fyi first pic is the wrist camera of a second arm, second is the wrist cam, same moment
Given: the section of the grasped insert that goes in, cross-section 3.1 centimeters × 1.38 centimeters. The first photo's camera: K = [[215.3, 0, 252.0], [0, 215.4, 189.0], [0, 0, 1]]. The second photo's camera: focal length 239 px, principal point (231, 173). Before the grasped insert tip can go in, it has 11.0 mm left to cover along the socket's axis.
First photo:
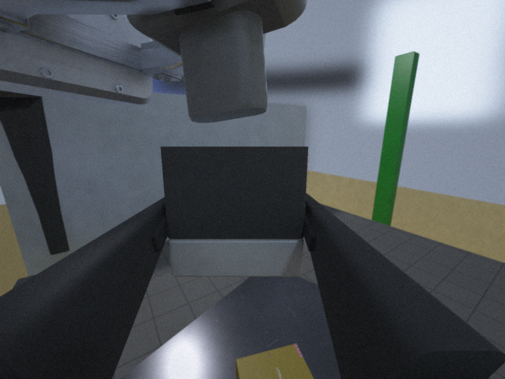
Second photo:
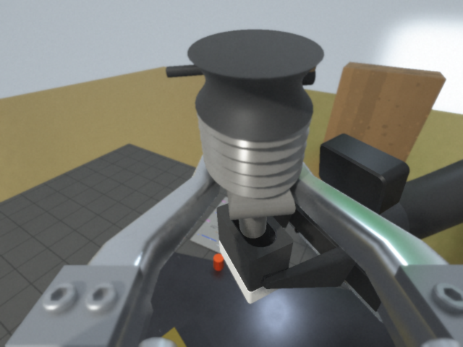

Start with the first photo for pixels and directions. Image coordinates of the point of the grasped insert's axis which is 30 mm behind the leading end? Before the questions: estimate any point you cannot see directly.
(218, 27)

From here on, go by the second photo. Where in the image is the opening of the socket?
(251, 223)

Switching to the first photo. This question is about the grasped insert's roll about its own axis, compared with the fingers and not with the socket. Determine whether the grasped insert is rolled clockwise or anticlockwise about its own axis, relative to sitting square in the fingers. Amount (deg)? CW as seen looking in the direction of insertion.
anticlockwise, 5 degrees

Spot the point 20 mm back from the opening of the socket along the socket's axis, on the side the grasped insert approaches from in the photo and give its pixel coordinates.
(236, 87)

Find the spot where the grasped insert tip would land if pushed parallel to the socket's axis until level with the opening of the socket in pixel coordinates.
(228, 146)

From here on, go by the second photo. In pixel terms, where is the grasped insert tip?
(250, 215)

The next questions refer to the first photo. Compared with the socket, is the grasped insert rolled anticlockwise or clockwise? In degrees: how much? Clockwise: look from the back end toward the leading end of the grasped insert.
clockwise, 22 degrees

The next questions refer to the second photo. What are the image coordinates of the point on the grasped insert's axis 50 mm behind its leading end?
(251, 139)

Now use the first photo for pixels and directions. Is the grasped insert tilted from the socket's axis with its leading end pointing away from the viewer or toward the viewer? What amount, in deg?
toward, 4 degrees

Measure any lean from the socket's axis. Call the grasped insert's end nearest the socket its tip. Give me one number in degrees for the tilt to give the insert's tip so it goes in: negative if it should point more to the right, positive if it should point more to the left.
+5°

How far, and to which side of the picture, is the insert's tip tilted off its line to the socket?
5° to the right

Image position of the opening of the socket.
(237, 146)

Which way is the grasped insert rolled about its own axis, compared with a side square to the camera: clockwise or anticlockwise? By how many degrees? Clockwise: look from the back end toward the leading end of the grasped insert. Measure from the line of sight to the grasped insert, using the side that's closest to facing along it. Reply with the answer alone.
clockwise, 27 degrees

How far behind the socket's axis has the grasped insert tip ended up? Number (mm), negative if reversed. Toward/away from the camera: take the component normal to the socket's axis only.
3.7

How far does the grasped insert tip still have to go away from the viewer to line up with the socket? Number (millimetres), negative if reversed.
-3.7

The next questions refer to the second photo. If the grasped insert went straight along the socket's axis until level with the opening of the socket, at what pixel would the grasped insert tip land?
(250, 229)

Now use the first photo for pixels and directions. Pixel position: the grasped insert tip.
(227, 116)

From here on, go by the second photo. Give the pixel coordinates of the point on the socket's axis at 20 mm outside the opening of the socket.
(252, 197)

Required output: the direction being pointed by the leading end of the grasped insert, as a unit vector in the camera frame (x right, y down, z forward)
[0.04, 0.76, 0.65]

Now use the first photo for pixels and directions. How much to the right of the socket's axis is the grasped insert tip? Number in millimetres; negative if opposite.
-3.4
